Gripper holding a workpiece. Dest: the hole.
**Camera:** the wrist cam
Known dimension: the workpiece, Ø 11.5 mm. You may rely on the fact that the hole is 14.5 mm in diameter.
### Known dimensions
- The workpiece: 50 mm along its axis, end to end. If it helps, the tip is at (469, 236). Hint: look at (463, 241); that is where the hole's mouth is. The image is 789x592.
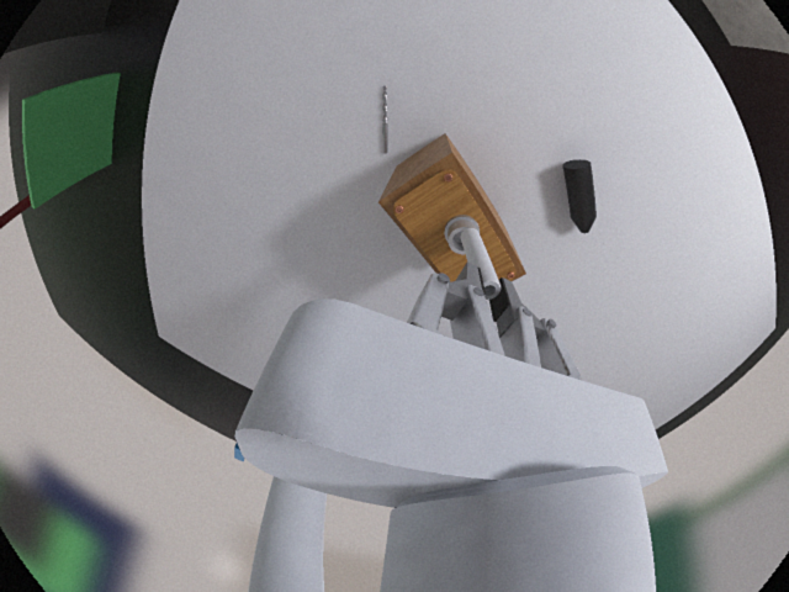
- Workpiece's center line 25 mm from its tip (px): (478, 259)
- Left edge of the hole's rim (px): (452, 243)
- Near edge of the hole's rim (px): (461, 231)
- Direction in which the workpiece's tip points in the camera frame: [0.01, -0.65, 0.76]
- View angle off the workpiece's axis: 31°
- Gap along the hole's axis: 7.9 mm
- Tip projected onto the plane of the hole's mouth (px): (468, 230)
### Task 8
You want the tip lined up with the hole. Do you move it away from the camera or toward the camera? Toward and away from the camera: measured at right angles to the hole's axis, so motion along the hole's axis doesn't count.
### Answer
Away
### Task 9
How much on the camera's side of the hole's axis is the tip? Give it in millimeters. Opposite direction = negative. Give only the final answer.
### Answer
6.5
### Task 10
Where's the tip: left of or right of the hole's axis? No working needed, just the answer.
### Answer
Right
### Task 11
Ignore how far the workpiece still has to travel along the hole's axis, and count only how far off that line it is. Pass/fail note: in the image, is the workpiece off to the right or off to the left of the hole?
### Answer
Off to the right
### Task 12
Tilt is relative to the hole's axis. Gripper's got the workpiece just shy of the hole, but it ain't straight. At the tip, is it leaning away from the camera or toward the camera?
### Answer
Toward
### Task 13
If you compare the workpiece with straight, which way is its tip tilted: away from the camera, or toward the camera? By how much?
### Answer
Toward the camera, 3 degrees
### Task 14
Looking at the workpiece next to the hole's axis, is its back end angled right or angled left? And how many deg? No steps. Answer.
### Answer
Right, 4°
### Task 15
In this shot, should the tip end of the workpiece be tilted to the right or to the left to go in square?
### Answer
It should be tilted to the right.
